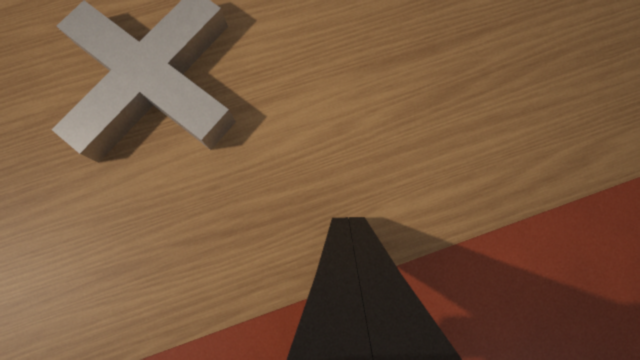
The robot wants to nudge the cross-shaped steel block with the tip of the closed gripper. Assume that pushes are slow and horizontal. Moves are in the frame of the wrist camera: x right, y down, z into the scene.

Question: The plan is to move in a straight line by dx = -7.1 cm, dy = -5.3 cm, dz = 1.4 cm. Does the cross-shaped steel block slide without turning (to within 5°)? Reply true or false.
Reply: true

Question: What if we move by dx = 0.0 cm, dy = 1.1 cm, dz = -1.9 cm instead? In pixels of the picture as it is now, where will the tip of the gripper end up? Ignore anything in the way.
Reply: [351, 261]
